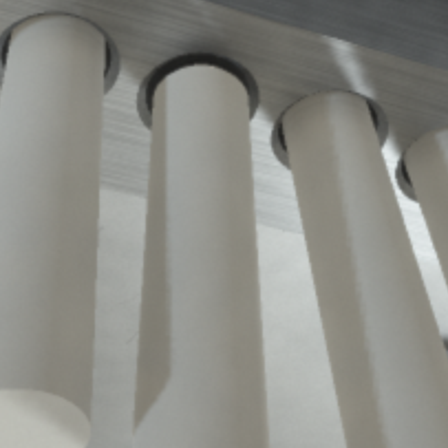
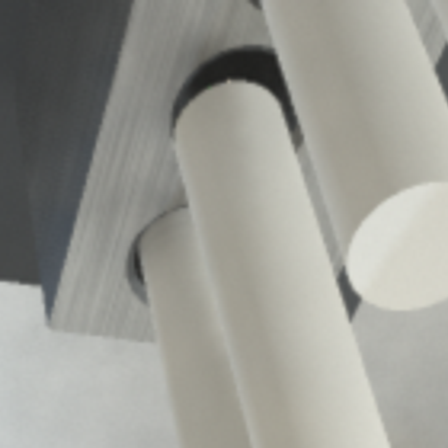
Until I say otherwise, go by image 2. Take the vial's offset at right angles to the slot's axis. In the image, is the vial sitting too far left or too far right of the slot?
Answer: Left
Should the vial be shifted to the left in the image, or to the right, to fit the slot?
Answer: It should be shifted to the right.
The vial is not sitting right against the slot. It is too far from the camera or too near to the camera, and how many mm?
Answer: Too near to the camera, by 0.7 mm.
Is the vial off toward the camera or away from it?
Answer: toward
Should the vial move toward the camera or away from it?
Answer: away
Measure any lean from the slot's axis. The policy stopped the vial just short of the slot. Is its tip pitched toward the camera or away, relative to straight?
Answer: Its tip is pitched toward the camera.
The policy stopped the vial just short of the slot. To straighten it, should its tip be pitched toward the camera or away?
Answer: Its tip should be pitched away from the camera.
